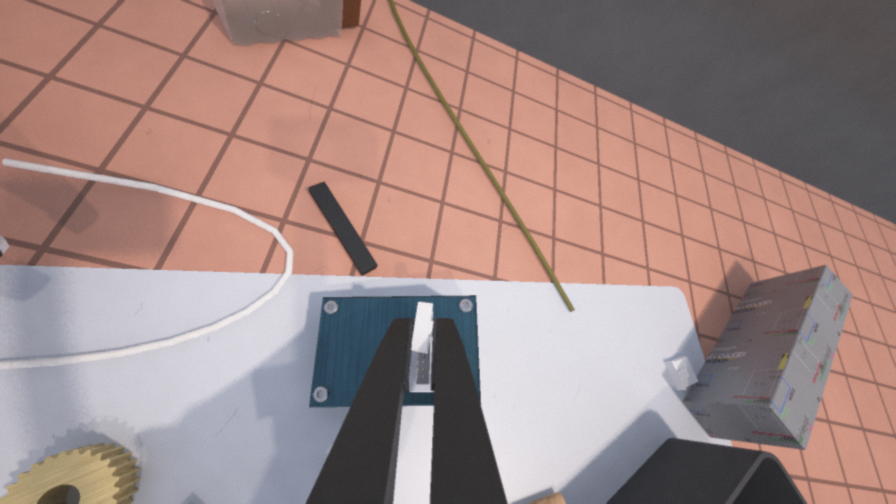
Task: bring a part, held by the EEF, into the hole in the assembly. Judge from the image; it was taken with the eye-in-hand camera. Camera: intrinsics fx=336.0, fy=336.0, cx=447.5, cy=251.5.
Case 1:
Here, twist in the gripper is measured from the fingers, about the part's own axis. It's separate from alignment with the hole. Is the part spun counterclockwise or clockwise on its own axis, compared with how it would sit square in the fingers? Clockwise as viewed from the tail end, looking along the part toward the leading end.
Clockwise

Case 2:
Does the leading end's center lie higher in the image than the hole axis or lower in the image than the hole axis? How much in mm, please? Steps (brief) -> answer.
Leading end at (424, 332), hole at (423, 361)
Gap along the axis ≈ 0.1 mm
Pushed straight in, it lands at (424, 332)
Its miss has a component of 29.6 px up in the image
Scale that way ≈ 2.32 px/mm
Offset = 29.6 / 2.32 = 12.8 mm
Answer: 12.8 mm higher

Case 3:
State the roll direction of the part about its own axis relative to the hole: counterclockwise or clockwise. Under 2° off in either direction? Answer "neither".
Clockwise
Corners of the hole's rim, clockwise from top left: (416, 340), (429, 340), (429, 384), (415, 384)
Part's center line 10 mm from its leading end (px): (423, 328)
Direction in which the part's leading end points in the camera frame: [0.00, 0.37, 0.93]
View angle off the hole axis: 5°
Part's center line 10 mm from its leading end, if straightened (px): (423, 328)
